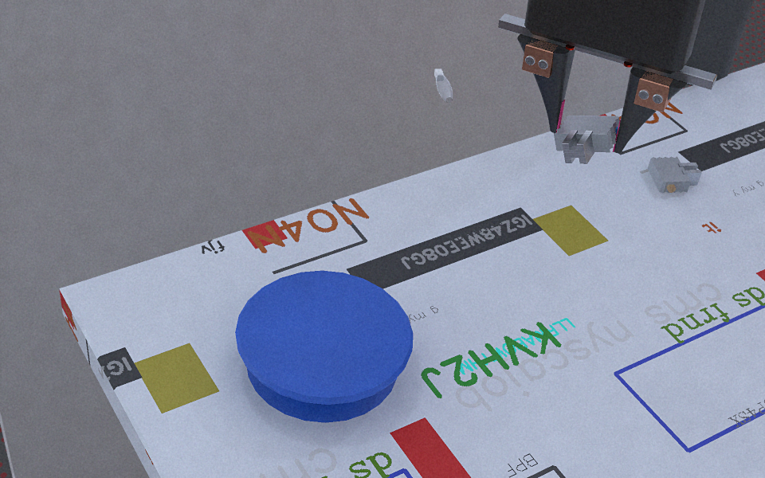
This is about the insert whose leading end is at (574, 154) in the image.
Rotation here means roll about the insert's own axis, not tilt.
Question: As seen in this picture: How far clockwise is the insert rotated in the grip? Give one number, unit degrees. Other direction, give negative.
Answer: -19
